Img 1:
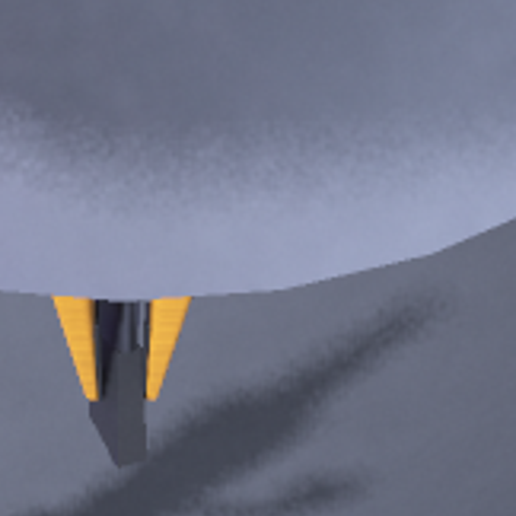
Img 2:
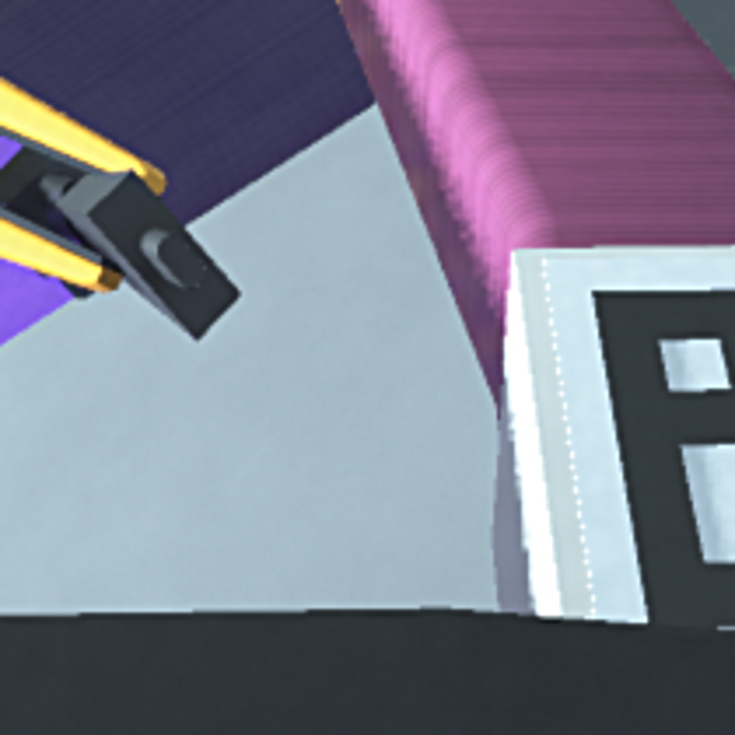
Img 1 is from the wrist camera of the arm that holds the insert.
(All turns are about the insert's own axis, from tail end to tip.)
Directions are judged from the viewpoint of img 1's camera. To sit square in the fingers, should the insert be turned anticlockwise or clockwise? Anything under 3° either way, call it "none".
Clockwise
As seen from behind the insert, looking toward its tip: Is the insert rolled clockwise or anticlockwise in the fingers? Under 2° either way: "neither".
Anticlockwise
